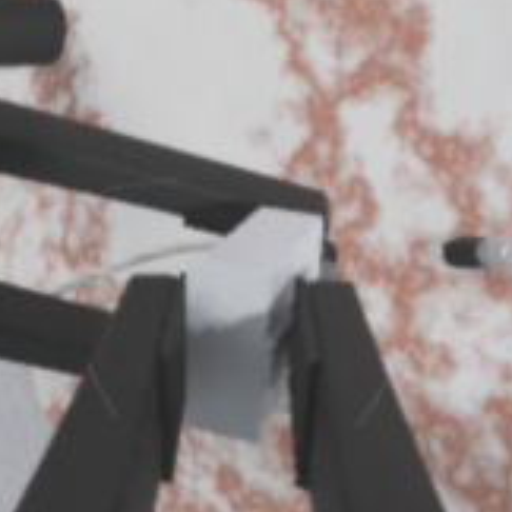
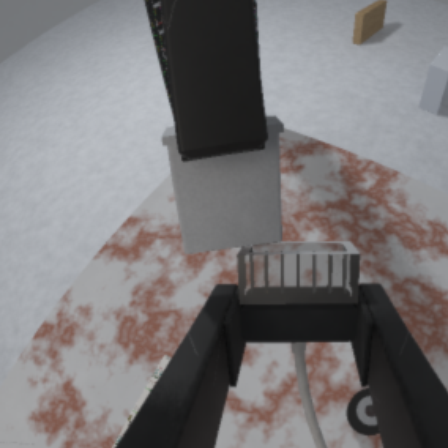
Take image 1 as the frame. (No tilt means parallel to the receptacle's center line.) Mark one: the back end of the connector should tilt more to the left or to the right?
right
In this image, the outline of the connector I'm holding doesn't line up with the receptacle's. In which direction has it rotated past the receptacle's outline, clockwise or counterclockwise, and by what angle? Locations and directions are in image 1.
Counterclockwise, 11°.
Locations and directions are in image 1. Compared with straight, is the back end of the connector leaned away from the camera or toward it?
Toward the camera
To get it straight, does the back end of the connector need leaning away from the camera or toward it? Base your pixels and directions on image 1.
Away from the camera
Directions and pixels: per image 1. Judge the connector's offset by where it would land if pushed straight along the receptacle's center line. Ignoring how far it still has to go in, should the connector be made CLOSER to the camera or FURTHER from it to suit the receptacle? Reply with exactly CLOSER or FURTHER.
FURTHER
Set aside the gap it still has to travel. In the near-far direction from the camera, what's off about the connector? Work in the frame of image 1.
It's too near the camera.
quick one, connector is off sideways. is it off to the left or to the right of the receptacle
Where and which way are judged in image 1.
to the right
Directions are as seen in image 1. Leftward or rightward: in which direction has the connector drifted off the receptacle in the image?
Rightward
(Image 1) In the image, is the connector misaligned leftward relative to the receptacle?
No
